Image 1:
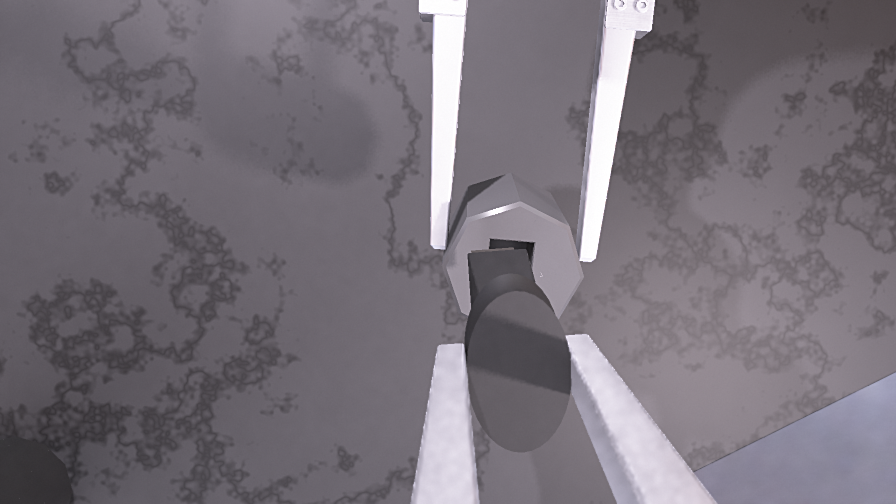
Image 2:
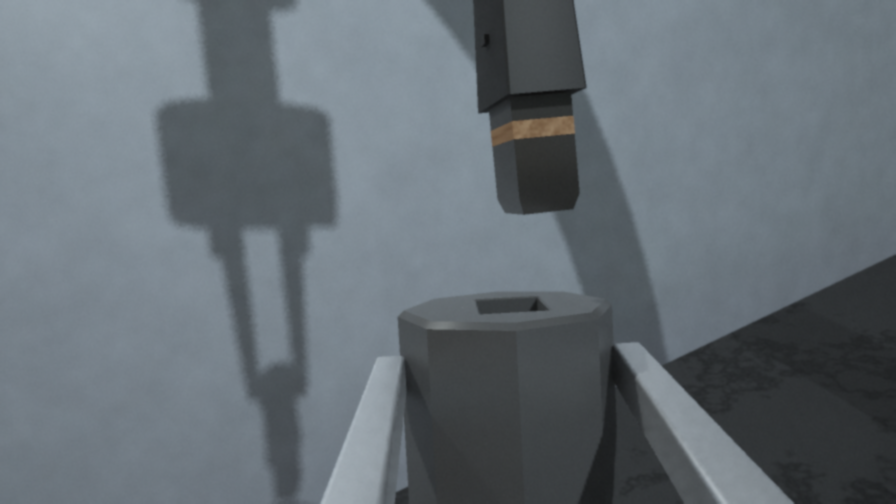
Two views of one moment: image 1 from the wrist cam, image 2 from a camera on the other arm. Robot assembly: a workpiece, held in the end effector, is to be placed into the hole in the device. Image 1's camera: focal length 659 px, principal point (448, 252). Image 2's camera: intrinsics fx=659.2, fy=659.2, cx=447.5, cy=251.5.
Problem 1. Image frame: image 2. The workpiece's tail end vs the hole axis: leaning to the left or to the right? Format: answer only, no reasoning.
left

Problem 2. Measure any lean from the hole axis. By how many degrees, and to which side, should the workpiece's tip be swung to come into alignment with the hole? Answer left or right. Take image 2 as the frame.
3 degrees, left

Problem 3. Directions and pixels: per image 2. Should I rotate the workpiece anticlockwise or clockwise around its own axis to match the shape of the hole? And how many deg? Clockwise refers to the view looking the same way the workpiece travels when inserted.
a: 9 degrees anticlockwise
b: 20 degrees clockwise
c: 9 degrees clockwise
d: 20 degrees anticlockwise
c

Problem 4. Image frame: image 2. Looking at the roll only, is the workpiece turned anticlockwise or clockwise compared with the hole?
anticlockwise

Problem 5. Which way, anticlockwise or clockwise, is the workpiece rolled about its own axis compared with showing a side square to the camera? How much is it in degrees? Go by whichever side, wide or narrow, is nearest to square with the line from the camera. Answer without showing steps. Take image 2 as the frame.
anticlockwise, 16 degrees

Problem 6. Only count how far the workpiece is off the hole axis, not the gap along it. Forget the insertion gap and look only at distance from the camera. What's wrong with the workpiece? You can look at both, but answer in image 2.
Too close to the camera.

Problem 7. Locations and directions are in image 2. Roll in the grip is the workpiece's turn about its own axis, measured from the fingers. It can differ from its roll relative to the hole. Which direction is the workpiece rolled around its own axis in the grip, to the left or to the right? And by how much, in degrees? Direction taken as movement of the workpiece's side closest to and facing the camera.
0 degrees
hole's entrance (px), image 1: (508, 271)
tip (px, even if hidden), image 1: (493, 276)
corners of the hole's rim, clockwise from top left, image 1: (490, 239), (534, 242), (527, 303), (484, 299)
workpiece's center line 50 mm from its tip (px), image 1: (508, 333)
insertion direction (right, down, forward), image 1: [0.04, -0.28, 0.96]
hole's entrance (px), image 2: (510, 304)
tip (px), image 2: (537, 211)
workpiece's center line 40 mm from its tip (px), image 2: (521, 39)
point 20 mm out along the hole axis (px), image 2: (506, 223)
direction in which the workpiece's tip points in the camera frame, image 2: [0.10, 0.99, 0.10]
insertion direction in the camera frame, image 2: [0.06, 1.00, 0.07]
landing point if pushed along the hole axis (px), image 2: (541, 305)
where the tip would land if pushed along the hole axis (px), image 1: (491, 257)

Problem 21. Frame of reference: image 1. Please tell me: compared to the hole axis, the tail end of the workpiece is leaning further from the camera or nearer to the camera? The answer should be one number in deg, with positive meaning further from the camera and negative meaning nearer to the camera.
-1

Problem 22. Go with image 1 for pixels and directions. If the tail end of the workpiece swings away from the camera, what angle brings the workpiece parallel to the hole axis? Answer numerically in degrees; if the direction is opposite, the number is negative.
1

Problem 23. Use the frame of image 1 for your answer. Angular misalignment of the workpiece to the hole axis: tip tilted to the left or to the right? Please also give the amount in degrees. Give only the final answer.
left, 3 degrees

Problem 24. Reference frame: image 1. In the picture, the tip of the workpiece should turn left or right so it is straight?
right

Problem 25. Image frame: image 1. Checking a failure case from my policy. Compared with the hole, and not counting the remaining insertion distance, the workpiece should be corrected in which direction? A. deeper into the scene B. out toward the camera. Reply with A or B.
A
